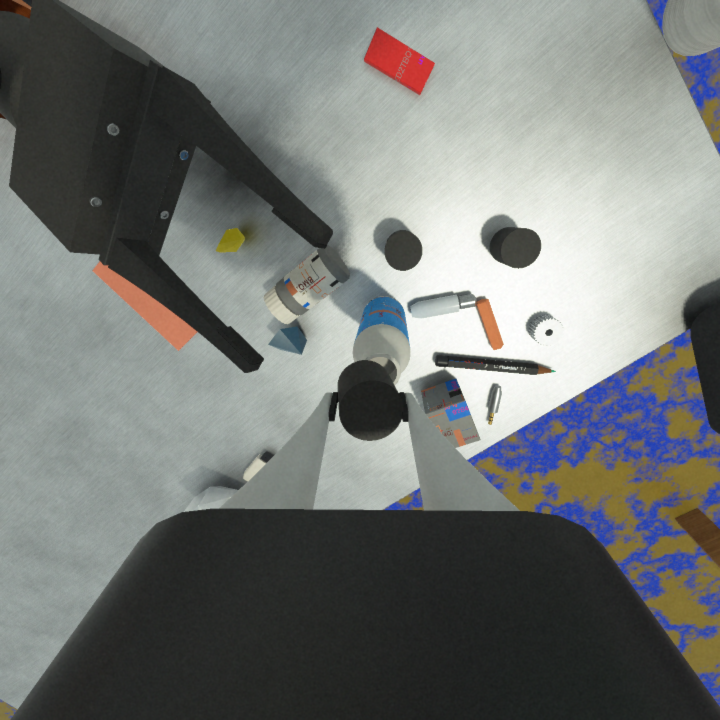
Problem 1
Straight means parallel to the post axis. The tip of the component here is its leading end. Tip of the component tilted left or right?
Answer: Left
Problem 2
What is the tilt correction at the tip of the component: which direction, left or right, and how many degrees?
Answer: Right, 8.6°
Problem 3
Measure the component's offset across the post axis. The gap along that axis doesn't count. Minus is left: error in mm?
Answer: -7 mm
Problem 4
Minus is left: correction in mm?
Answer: 7 mm
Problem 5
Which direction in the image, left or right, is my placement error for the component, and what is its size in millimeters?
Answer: Left, 7 mm
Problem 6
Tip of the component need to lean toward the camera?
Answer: Yes
